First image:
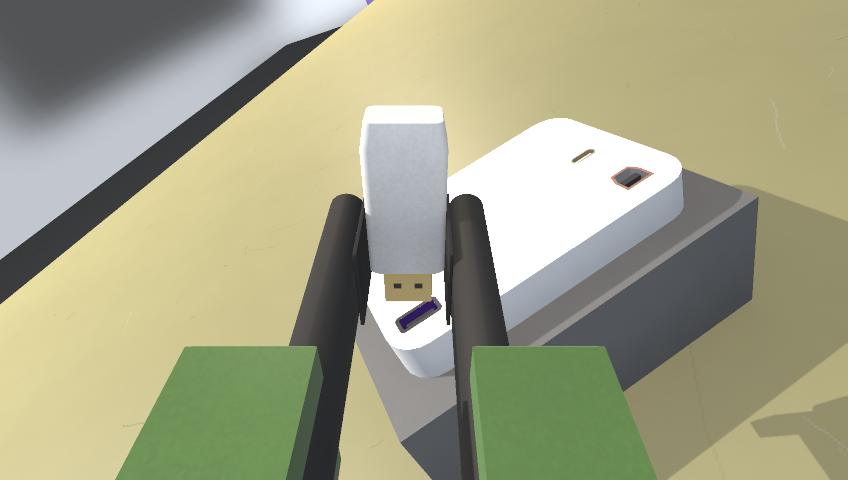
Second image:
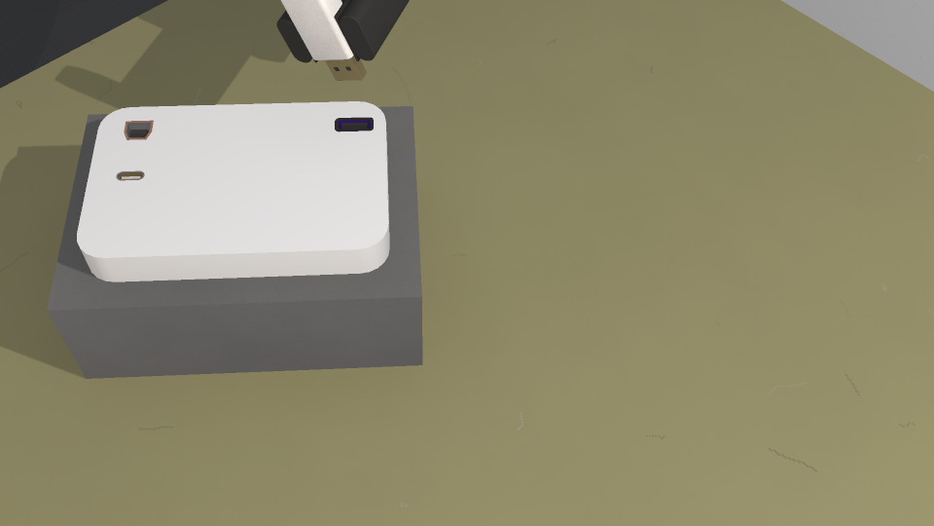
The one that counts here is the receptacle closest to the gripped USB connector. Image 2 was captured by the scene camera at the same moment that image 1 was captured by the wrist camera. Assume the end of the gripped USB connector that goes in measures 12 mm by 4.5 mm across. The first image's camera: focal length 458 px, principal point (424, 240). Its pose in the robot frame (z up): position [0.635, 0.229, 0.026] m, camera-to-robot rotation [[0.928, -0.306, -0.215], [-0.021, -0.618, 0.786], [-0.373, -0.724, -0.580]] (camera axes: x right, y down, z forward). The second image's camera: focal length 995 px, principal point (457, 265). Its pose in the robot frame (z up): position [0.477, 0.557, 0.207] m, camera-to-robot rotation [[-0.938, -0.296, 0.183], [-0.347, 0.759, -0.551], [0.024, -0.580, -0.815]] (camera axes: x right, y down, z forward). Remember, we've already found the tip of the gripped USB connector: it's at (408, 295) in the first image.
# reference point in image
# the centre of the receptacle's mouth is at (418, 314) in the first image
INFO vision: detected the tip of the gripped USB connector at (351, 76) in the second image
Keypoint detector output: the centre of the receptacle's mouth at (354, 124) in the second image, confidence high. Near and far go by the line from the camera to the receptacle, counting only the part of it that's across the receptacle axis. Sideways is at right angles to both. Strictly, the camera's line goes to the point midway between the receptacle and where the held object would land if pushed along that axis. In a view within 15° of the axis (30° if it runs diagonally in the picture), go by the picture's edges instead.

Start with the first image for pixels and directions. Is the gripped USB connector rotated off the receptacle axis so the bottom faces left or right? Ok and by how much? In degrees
21° left
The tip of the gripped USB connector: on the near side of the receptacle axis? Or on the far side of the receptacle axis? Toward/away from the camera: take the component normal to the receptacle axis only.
near side
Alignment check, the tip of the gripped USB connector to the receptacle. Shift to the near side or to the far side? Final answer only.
far side
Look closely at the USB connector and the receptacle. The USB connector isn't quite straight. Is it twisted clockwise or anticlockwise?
clockwise
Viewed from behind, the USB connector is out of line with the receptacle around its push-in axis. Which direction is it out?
Clockwise
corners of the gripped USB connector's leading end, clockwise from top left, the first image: (386, 290), (431, 290), (431, 302), (385, 302)
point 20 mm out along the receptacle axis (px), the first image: (390, 268)
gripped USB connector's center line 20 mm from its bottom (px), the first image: (407, 235)
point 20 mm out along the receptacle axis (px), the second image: (350, 85)
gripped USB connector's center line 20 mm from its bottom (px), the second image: (328, 33)
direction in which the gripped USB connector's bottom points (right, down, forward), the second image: [0.33, 0.64, 0.70]
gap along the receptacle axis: 15.8 mm
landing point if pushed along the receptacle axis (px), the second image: (354, 107)
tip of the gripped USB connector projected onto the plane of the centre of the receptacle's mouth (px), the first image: (430, 332)
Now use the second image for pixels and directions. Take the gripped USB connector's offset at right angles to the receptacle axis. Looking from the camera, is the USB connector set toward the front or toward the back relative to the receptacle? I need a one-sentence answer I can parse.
It is set toward the back.
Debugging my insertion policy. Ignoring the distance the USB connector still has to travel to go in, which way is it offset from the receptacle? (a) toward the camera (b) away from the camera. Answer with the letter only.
b
